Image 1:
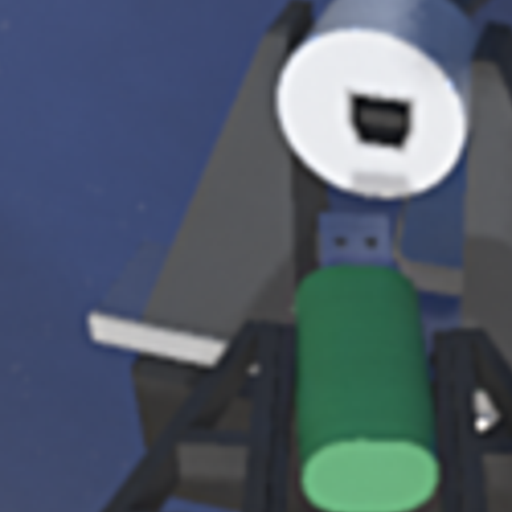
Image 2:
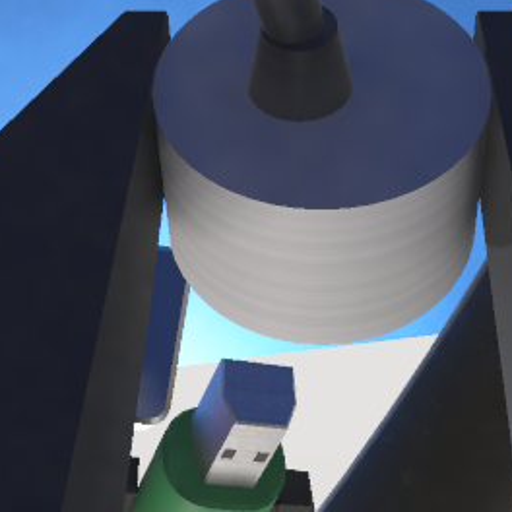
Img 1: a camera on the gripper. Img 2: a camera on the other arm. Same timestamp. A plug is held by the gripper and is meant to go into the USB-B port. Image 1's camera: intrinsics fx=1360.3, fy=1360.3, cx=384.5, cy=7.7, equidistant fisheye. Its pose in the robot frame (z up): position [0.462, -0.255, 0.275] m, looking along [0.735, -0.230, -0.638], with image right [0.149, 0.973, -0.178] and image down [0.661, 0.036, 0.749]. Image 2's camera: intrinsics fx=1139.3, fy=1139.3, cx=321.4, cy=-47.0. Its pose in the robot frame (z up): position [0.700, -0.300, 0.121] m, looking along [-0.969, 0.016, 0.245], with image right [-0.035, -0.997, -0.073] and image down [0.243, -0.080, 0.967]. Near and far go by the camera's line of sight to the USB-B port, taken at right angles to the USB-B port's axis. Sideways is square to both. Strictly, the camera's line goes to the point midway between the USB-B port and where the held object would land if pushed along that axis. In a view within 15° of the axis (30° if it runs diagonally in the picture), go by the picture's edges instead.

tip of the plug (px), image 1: [351, 237]
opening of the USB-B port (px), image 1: [380, 121]
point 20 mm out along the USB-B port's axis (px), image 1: [336, 202]
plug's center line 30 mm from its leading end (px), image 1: [365, 415]
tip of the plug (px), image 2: [260, 392]
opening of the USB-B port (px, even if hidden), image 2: [302, 219]
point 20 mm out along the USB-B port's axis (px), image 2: [304, 355]
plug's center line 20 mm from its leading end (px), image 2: [205, 492]
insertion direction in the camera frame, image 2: [0.00, -0.80, -0.60]
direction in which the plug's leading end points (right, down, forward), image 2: [0.34, -0.77, -0.54]
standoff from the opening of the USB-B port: 28.6 mm
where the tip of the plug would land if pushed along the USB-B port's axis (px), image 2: [249, 206]
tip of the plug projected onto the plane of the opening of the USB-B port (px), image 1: [413, 117]

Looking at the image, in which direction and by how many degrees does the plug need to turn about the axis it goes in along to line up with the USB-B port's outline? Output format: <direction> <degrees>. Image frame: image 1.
counterclockwise 5

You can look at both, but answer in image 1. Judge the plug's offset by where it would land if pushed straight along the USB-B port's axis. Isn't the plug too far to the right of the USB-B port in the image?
Yes

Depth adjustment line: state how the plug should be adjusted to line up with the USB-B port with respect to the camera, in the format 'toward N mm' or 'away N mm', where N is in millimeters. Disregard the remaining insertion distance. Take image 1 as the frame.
away 3.3 mm

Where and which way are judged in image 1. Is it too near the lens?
Yes

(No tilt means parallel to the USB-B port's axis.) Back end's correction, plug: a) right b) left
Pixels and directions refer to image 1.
b

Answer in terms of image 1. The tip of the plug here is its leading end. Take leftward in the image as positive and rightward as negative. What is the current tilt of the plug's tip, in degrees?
19°

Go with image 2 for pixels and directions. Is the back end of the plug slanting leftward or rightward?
It slants leftward.

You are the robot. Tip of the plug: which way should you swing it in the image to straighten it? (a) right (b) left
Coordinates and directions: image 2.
b
